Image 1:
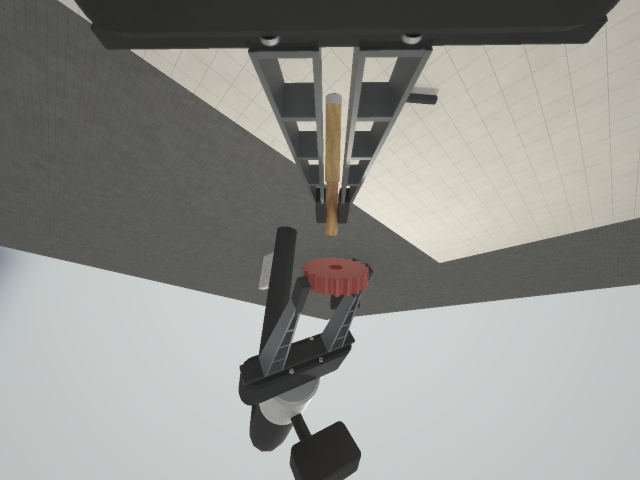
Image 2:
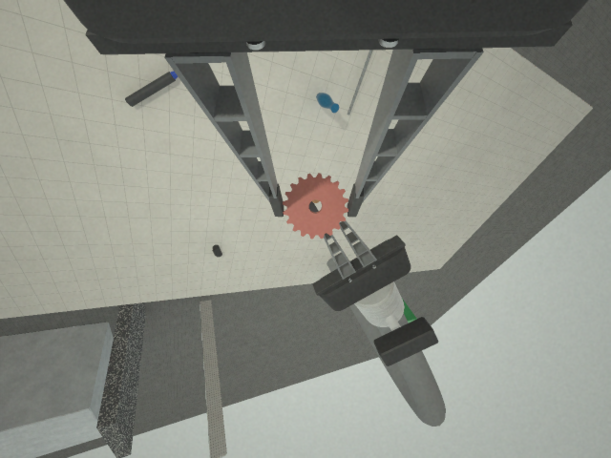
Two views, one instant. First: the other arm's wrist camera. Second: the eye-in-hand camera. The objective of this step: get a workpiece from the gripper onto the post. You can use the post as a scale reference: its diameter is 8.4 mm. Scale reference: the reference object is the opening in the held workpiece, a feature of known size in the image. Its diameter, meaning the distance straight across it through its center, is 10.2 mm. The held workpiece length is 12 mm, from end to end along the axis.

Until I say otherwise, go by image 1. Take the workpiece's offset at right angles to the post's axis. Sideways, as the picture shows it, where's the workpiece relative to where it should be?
Too far right

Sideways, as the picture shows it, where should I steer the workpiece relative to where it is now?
Further left

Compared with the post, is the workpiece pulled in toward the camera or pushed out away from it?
Pulled in
